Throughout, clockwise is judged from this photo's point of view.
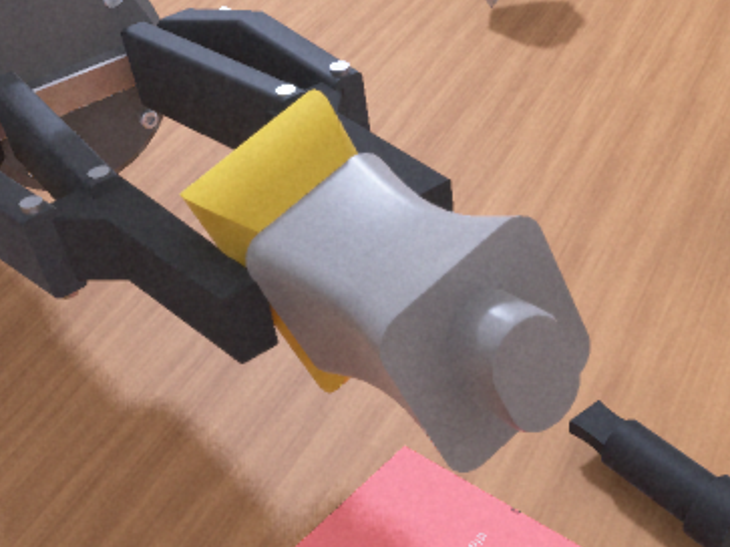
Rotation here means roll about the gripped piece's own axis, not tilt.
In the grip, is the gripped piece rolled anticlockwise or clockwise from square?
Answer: anticlockwise
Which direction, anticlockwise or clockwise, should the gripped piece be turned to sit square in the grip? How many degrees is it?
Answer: 15 degrees clockwise
